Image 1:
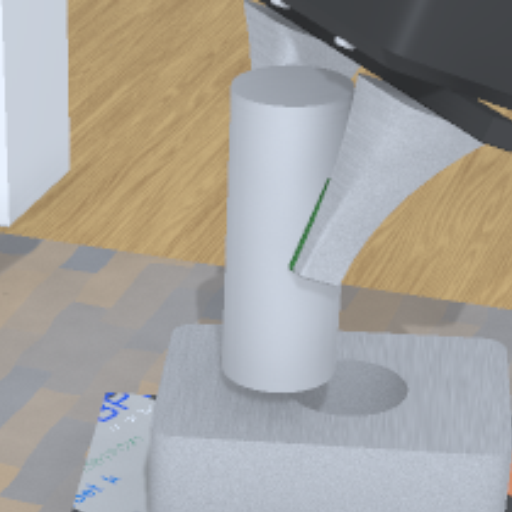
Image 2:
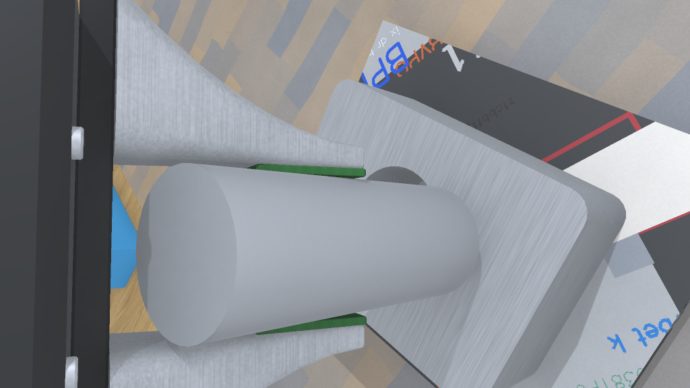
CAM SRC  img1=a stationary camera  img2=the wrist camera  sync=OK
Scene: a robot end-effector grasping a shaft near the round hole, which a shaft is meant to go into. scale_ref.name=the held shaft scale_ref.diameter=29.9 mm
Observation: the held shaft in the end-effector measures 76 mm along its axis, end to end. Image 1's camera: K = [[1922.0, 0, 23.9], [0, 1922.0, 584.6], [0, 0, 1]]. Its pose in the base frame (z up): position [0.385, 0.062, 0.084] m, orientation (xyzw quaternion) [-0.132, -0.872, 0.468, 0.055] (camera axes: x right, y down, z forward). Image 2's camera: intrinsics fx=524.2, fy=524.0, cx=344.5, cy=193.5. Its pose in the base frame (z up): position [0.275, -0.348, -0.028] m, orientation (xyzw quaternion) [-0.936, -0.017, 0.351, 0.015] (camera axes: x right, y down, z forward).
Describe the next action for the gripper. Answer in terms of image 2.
Shift the shaft 6.6 mm toward the top of the picture and 17.3 mm away from the viewer. Then guide it straight in.
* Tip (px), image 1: (278,366)
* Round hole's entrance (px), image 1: (346,387)
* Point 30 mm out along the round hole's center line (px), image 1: (354,283)
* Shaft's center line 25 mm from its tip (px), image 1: (282,279)
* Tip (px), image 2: (428,240)
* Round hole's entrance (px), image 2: (391,218)
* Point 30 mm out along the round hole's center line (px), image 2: (324,218)
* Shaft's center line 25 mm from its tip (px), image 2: (372,243)
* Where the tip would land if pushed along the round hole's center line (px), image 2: (441,240)
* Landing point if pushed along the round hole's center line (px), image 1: (277,388)
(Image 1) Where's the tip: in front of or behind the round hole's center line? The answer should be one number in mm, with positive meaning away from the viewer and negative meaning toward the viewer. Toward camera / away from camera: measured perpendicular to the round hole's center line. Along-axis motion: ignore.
-2.8
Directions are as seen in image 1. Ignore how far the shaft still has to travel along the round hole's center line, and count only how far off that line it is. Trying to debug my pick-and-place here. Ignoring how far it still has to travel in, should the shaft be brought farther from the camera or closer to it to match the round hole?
Farther
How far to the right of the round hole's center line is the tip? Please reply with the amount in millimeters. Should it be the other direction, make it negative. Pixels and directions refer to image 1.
-18.3
